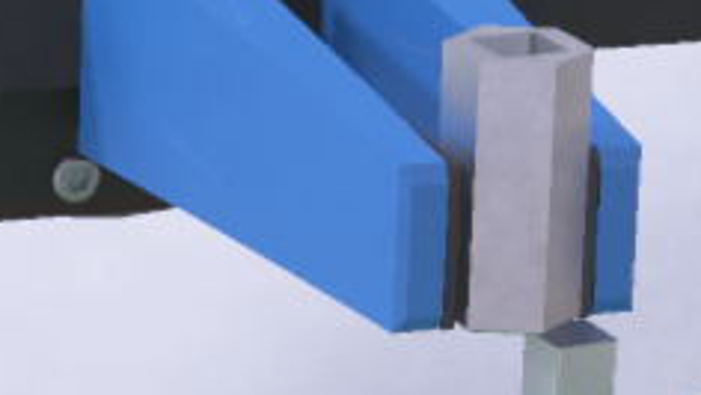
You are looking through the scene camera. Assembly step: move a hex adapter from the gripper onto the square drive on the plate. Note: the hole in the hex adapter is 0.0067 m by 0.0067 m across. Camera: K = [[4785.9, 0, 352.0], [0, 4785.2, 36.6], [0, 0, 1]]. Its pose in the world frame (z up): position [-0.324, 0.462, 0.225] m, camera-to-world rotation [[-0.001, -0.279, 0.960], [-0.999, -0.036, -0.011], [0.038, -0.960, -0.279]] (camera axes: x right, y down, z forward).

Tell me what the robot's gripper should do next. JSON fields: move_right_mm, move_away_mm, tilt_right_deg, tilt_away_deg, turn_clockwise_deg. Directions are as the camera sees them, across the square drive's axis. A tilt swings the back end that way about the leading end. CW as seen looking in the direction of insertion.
{"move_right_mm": 5.9, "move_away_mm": -0.1, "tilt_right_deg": 0, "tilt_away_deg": 0, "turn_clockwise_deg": 0}
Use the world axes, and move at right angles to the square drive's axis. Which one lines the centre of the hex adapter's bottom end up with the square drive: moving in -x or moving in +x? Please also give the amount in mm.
0 mm
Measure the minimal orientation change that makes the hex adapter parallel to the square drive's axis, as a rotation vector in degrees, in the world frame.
[0, 0, 0]
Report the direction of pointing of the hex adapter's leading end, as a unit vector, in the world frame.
[0.00, 0.00, -1.00]
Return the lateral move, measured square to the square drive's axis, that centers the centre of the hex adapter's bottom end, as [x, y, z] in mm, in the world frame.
[-0.4, -5.9, 0.0]
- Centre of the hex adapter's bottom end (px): (505, 313)
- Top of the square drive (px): (570, 333)
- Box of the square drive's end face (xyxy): [522, 317, 619, 349]
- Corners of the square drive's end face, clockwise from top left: (522, 326), (583, 317), (619, 340), (557, 349)
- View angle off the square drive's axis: 70.4 degrees
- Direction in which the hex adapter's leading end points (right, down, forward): [-0.04, 0.96, 0.28]
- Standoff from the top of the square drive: 2 mm
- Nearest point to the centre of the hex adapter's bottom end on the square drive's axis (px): (571, 317)
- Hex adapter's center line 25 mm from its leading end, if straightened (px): (519, 46)
